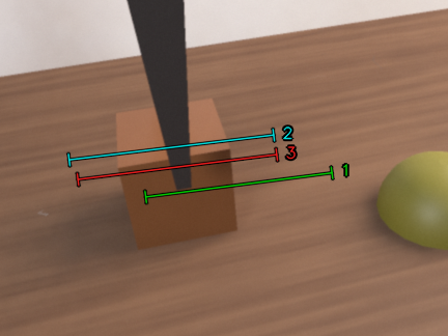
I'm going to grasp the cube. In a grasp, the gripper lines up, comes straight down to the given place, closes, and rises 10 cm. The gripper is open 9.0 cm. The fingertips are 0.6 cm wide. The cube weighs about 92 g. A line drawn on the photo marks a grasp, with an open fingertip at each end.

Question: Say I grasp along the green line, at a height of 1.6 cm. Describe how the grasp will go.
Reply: A finger hits the cube on the way in.
